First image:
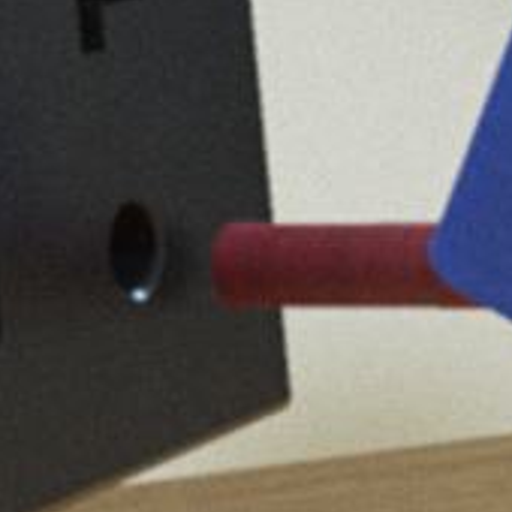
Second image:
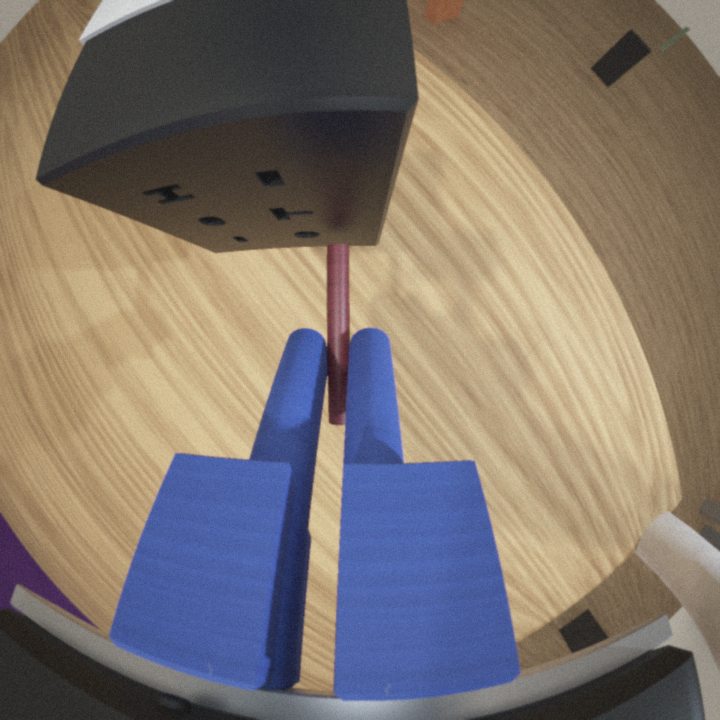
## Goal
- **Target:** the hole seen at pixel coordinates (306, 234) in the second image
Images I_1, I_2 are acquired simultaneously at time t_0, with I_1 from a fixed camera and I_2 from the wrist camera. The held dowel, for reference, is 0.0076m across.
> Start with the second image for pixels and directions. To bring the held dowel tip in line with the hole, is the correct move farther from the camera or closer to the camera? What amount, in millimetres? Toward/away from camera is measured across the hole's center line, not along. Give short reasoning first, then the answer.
The second image: leading end at x=338, y=246, hole at x=306, y=234
The first image: leading end at x=234, y=265, hole at x=137, y=248
Let g be the gap along the axis, d the offset away from the second image's camera, and s the offset to the right in the second image
s ≈ 10.3 mm
In the second image it looks 3.8 mm out along the axis: 0.97 g + 0.25 d - 0.01 s = 3.8
In the first image it looks 1.5 mm across the axis (down is positive): 1.0 d - 0.08 s = 1.5
Solving: g = 3.4 mm, d = 2.3 mm
Answer: Closer, 2.3 mm
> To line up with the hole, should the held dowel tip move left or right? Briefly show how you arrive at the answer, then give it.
Leading end at x=338, y=246, hole at x=306, y=234
Gap along the axis ≈ 3.4 mm
Pushed straight in, it lands at x=338, y=236
Its miss has a component of 31.5 px right
Scale that way ≈ 3.05 px/mm
Offset = 31.5 / 3.05 = 10.3 mm
Answer: Left
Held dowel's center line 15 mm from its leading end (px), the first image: x=379, y=265
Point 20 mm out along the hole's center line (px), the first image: x=333, y=248
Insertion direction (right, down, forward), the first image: [-0.86, 0.01, 0.51]
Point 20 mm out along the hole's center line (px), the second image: x=306, y=295
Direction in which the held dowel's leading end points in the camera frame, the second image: [0.00, -0.99, -0.13]
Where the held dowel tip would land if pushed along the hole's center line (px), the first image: x=201, y=265
